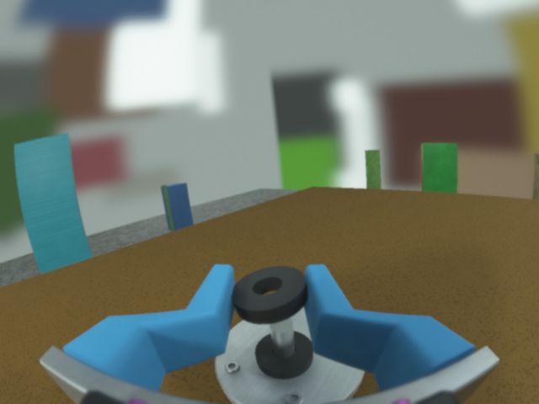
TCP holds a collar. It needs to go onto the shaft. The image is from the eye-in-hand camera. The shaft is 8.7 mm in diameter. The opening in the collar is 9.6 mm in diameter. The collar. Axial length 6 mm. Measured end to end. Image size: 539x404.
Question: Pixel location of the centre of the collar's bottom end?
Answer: (271, 299)
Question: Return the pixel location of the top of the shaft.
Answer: (281, 324)
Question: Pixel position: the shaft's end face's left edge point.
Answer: (269, 325)
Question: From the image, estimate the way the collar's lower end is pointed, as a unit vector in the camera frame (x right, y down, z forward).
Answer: [0.23, 0.95, 0.20]
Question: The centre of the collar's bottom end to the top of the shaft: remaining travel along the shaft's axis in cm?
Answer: 1.5 cm
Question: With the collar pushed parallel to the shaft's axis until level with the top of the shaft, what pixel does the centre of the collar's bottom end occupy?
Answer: (275, 331)
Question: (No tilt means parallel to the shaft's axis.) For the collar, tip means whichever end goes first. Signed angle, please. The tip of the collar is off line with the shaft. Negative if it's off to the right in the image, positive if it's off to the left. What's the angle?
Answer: -8°
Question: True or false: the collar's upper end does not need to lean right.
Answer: false
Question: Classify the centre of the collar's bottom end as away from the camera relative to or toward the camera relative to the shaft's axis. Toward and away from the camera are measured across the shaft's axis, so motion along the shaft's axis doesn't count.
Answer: toward
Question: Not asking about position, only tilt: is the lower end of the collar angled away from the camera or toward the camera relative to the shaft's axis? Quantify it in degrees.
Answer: 0°
